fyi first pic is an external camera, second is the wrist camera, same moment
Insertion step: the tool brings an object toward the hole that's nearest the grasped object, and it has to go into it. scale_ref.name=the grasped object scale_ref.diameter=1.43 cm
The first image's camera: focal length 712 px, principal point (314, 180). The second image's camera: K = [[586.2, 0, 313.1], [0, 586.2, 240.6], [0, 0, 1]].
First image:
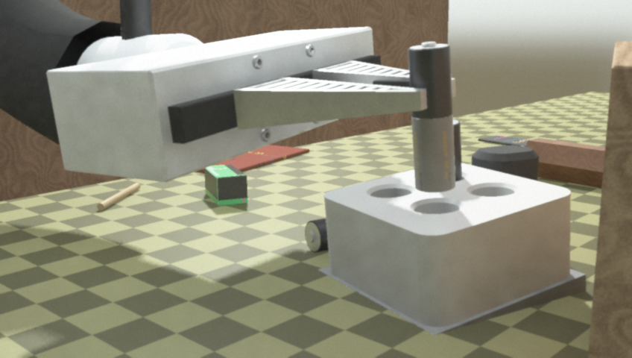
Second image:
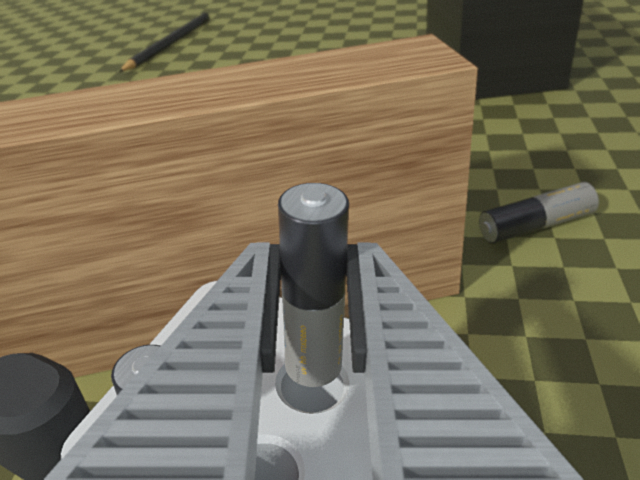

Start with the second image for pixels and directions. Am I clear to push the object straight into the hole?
Yes. It's lined up and straight, so guide it straight in.
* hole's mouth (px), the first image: (436, 205)
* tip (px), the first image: (435, 187)
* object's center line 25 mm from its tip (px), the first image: (432, 118)
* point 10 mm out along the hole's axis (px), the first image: (435, 178)
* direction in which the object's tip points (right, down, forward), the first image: [0.09, 0.96, 0.26]
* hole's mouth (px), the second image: (312, 382)
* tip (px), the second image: (313, 364)
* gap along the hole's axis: 7 mm
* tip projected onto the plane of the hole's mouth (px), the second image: (313, 382)
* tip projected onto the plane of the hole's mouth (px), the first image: (436, 205)
